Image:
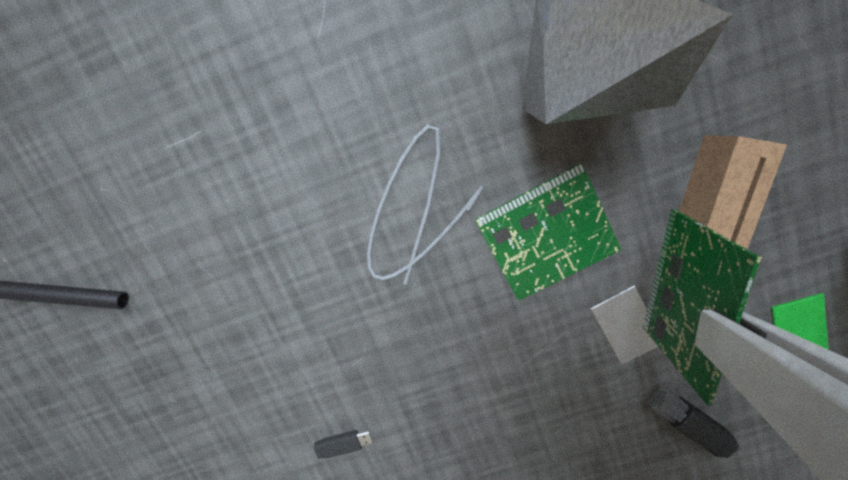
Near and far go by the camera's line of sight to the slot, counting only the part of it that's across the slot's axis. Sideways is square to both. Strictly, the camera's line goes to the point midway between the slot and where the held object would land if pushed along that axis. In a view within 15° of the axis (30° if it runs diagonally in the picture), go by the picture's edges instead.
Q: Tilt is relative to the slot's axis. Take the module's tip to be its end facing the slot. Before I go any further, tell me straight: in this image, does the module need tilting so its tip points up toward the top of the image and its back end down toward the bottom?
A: No
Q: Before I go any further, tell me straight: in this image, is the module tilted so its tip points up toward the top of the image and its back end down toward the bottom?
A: Yes
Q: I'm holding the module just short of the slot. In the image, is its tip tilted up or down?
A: Up
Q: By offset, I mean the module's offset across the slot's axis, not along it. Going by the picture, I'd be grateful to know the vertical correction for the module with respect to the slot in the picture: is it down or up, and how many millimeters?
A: Up, 32 mm
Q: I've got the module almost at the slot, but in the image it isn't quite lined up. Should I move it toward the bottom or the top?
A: top
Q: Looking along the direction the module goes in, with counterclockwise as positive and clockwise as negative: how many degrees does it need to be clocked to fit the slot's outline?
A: -8.4°
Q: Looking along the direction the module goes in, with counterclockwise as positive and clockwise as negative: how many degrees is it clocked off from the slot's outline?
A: 8.4°
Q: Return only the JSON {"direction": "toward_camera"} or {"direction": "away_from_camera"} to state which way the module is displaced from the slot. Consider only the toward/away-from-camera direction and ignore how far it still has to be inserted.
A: {"direction": "toward_camera"}
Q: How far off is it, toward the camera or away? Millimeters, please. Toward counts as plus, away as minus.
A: +25 mm
